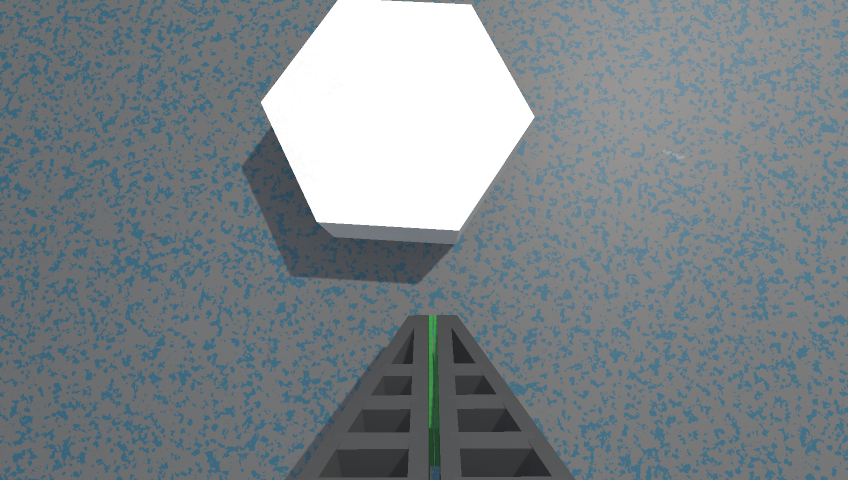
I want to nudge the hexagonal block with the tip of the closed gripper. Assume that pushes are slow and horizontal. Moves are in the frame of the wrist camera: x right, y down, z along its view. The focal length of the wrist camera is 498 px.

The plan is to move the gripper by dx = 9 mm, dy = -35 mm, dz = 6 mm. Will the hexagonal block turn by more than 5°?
Yes
